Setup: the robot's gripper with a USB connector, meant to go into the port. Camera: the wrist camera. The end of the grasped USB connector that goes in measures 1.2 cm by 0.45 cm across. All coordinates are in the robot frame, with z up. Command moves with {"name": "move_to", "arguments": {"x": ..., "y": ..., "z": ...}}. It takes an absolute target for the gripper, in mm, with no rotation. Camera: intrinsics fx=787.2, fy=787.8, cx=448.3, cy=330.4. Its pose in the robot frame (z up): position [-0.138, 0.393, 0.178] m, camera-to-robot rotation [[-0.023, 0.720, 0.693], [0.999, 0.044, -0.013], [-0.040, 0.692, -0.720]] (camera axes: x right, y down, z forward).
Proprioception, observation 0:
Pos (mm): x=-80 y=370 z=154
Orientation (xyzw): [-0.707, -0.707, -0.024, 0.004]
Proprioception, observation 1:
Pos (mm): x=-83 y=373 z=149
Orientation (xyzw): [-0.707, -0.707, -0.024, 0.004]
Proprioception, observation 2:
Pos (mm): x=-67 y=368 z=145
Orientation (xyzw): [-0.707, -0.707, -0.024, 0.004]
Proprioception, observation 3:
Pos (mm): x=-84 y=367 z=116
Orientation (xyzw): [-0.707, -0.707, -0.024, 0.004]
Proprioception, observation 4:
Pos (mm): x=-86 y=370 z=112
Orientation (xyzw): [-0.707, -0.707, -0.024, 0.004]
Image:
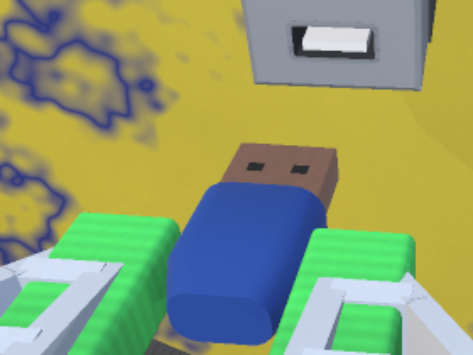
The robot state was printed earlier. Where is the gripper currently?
x=-86 y=370 z=112

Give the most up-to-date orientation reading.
[-0.707, -0.707, -0.024, 0.004]

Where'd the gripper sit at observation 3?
x=-84 y=367 z=116

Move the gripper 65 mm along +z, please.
{"name": "move_to", "arguments": {"x": -86, "y": 370, "z": 177}}

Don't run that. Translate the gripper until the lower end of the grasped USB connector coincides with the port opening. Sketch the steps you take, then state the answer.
Now at x=-86 y=370 z=112
Move by x=-3 y=1 z=-28
x: -86 - 3 = -89
y: 370 + 1 = 371
z: 112 - 28 = 84
Answer: {"name": "move_to", "arguments": {"x": -89, "y": 371, "z": 84}}
